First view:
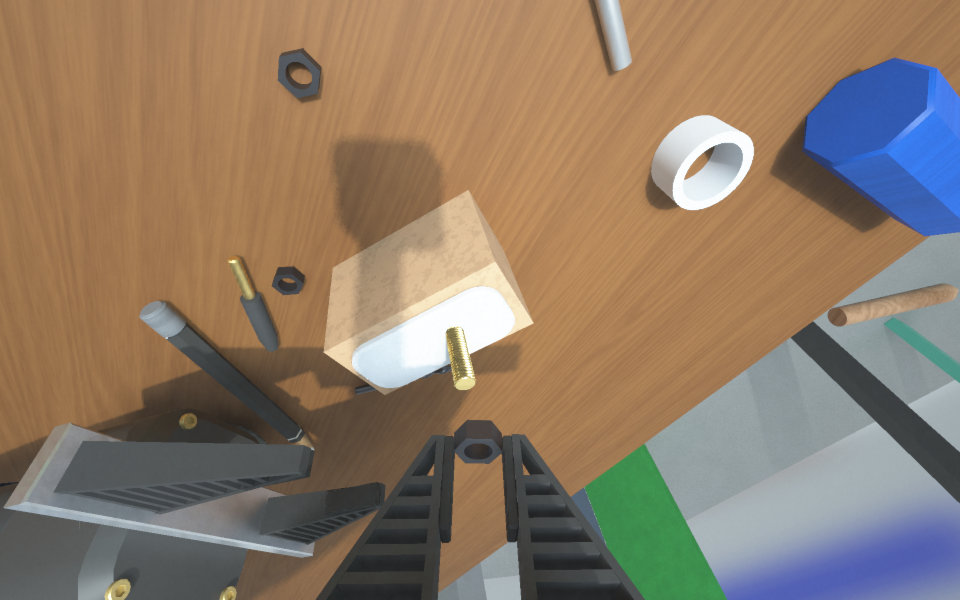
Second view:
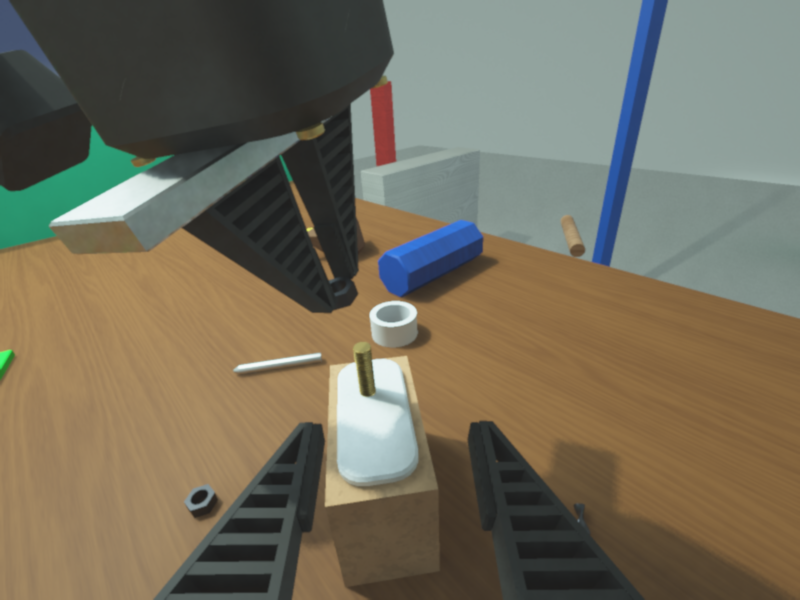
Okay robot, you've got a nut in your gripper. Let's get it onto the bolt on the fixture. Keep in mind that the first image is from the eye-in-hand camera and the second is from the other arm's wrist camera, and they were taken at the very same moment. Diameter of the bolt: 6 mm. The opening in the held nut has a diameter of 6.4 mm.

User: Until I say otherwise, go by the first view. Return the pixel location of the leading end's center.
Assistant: [478, 431]
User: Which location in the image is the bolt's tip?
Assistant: [465, 384]
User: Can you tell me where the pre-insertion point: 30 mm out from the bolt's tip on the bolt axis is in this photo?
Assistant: [488, 497]
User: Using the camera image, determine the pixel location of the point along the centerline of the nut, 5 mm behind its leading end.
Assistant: [478, 451]
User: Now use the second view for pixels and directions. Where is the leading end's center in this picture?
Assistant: [341, 299]
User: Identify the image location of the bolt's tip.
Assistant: [361, 346]
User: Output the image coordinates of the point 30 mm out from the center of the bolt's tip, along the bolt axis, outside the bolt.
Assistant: [351, 263]
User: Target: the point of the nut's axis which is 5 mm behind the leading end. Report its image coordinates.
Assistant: [336, 286]
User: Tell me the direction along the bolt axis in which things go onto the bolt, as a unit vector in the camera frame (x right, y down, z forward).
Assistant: [0.06, 0.87, 0.49]
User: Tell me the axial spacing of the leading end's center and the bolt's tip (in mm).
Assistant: 17
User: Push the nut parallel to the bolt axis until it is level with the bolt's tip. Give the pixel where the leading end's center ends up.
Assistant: [348, 344]
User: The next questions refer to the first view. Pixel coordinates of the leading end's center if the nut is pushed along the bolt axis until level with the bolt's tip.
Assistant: [465, 373]
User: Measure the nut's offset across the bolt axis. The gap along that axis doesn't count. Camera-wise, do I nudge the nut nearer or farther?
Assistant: farther
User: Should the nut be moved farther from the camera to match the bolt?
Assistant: Yes
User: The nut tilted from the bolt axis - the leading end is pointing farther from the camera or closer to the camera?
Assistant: Farther
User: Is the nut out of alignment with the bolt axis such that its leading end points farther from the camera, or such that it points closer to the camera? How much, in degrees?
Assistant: 8° farther
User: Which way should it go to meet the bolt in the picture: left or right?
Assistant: Left
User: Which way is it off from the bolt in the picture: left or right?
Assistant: Right
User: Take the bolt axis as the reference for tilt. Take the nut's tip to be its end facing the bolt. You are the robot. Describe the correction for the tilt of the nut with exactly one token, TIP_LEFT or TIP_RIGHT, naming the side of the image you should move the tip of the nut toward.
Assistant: TIP_LEFT
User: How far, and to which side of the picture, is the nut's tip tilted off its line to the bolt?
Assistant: 10° to the right
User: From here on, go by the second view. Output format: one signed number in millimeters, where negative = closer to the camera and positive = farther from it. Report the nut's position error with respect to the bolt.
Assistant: 3
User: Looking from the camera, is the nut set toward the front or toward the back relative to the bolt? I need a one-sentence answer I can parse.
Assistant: It is set toward the back.
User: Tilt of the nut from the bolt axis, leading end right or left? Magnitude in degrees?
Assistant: 11° right
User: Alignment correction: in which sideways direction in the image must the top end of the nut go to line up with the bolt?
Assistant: Right
